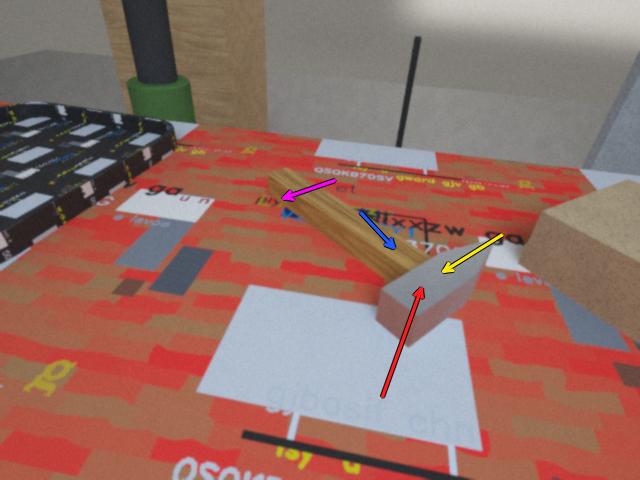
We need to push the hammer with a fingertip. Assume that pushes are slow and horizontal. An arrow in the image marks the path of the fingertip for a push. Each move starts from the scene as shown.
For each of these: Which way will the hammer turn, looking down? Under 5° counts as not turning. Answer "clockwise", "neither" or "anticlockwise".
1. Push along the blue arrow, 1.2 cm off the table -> anticlockwise
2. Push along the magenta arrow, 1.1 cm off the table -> anticlockwise
